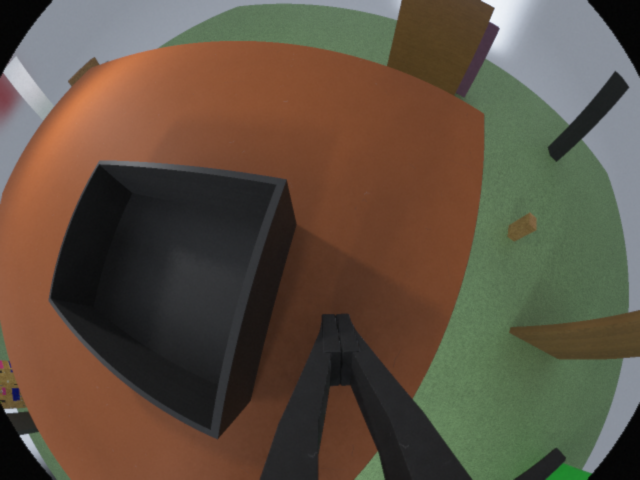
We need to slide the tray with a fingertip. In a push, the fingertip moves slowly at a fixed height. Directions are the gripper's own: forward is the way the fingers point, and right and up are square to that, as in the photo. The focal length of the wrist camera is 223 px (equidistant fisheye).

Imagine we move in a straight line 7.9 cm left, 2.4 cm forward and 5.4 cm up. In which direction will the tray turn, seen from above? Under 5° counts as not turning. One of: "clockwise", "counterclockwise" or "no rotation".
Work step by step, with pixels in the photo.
The push goes from (335, 329) to (219, 235).
In the photo, it goes mostly left.
The center of mass is at (151, 271). Projected to the push's height, it's at (158, 273).
The push's line passes above the center of mass.
Pushing left, above the center of mass, turns it counterclockwise.
Answer: counterclockwise

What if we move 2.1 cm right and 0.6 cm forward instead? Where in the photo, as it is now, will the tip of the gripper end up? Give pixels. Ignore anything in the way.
(368, 324)

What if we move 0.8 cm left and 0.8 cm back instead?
(321, 336)
